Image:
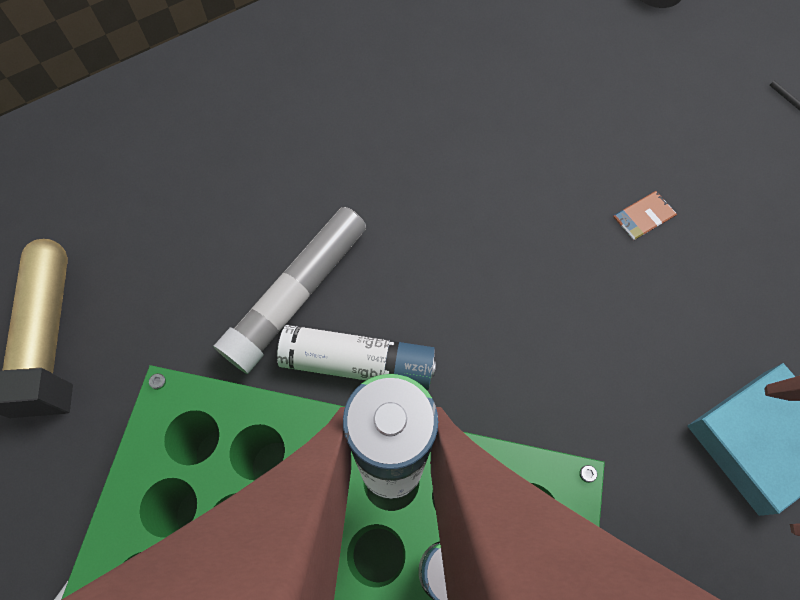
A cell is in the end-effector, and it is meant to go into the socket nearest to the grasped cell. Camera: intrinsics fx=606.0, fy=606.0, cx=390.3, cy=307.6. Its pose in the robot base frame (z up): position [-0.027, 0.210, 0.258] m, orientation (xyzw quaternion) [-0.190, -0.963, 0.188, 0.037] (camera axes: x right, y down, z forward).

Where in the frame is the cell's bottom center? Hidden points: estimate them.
[391, 465]
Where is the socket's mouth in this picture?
[391, 481]
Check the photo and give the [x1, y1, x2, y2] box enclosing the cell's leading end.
[360, 434, 422, 498]
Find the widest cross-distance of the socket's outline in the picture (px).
58 px
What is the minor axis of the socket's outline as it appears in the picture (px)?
56 px
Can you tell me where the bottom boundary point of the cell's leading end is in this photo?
[391, 498]
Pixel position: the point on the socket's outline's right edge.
[419, 481]
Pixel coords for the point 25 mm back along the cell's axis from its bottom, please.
[391, 452]
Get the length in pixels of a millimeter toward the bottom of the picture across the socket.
3.0
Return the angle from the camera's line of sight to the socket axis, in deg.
6 deg
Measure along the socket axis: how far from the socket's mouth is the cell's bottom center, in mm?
Hard to tell from nearly end-on: about 24 to 47 mm. A look from the side would settle it.
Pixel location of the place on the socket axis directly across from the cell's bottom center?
[391, 467]
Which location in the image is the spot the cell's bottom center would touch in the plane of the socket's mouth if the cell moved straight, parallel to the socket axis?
[391, 479]
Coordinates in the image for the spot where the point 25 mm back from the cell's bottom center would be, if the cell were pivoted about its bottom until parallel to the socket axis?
[391, 452]
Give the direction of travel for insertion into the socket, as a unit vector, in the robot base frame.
[0.00, 0.00, -1.00]
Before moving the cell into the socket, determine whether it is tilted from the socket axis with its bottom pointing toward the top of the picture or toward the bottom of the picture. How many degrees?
0 deg
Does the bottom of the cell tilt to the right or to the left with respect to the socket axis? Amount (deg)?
0 deg
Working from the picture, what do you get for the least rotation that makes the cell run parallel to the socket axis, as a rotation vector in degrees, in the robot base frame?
[0, 0, 0]
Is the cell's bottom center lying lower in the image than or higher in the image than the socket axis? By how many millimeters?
Higher, 0.5 mm
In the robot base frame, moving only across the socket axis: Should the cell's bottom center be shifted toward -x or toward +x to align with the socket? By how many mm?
+x, 0.2 mm
